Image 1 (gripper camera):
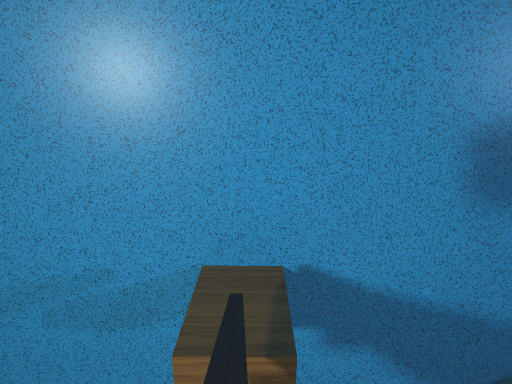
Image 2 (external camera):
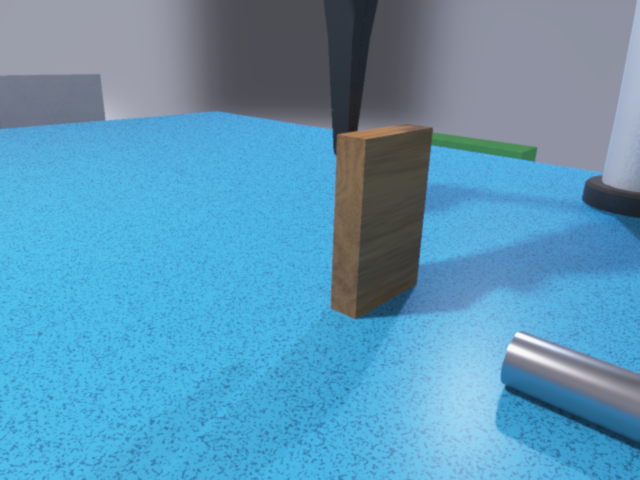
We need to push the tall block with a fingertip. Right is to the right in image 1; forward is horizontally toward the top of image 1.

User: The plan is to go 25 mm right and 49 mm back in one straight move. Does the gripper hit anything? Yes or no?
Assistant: Yes
